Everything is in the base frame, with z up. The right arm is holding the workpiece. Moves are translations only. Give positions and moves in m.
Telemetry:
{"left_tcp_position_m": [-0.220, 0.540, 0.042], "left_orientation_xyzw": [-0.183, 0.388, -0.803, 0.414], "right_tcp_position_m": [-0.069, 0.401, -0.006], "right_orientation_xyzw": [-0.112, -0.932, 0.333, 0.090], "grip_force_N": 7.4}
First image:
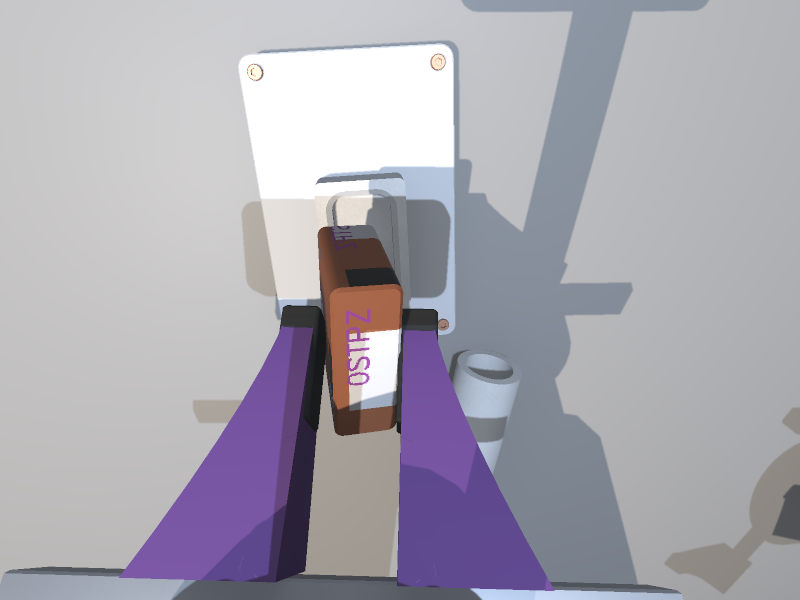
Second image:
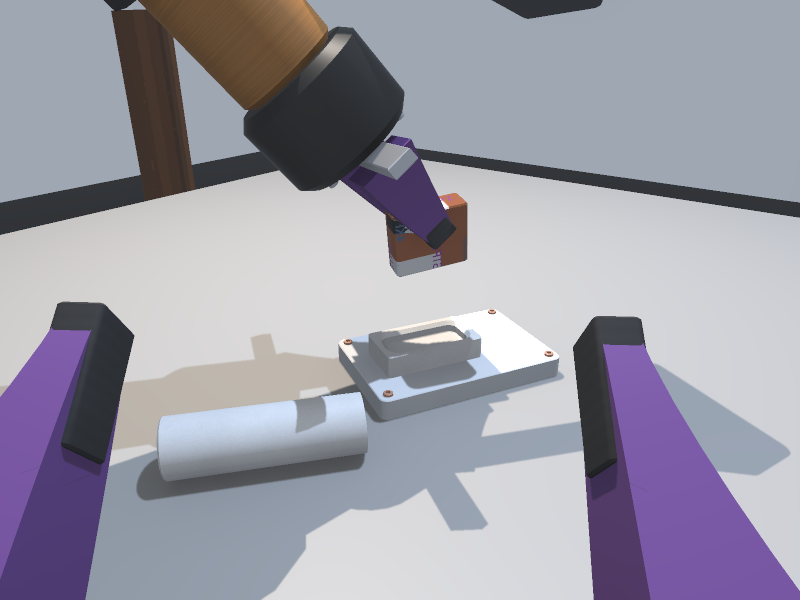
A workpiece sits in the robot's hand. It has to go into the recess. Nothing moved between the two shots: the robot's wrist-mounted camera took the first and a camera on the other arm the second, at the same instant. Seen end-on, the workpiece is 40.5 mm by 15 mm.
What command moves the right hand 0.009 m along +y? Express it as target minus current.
[0.000, 0.009, 0.000]

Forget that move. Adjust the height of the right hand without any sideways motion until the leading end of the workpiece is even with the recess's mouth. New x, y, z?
[-0.069, 0.401, -0.047]
